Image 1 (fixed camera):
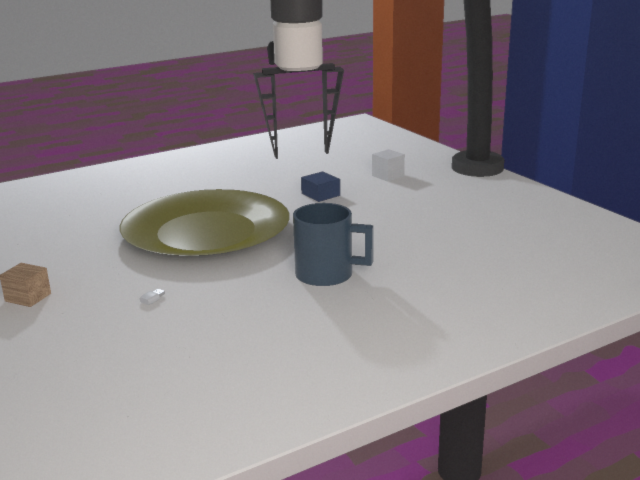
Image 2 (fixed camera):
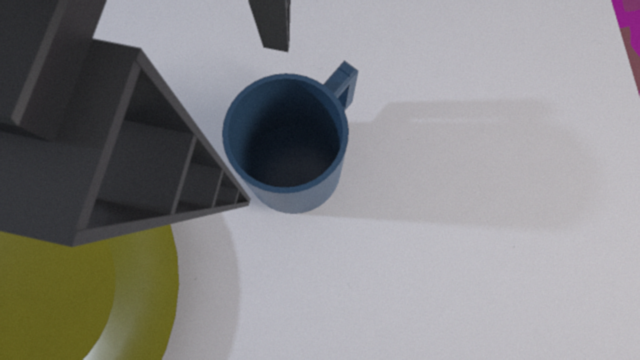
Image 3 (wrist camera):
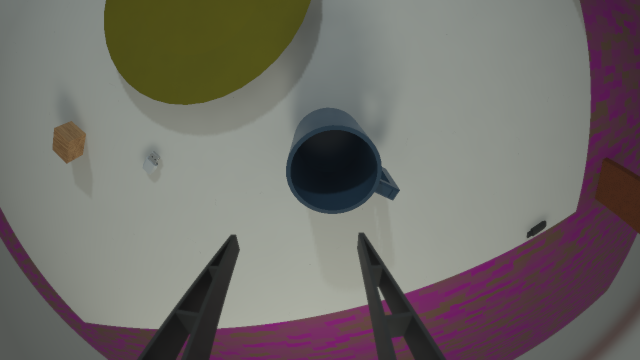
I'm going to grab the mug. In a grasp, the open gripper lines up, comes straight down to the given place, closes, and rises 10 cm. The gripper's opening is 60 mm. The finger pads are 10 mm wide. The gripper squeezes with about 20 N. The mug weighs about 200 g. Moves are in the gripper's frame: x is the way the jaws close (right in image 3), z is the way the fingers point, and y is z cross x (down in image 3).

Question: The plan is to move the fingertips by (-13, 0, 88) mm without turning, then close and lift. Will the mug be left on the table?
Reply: No
